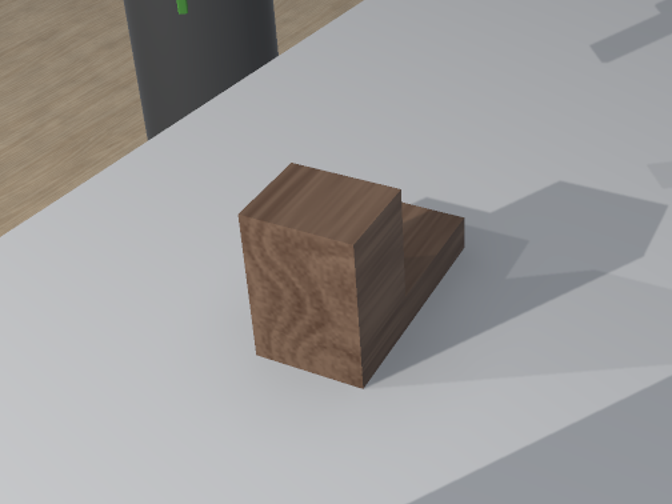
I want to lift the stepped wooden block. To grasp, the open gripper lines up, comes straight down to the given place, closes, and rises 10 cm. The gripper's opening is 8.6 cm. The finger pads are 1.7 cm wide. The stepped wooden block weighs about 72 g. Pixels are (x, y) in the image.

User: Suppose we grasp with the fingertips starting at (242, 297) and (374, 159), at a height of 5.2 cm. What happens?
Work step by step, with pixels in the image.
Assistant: Way in: clear.
The fingers overlap it by 0.9 cm from their tips.
Width at the pads: 3.3 cm
Once gripped, the pads press on it head-on.
Weight: about 72 g
Center of mass: (344, 269), 1.3 cm horizontally from the middle of where it's gripped
The pads can hold that.
Answer: It's held firmly, and lifts cleanly.
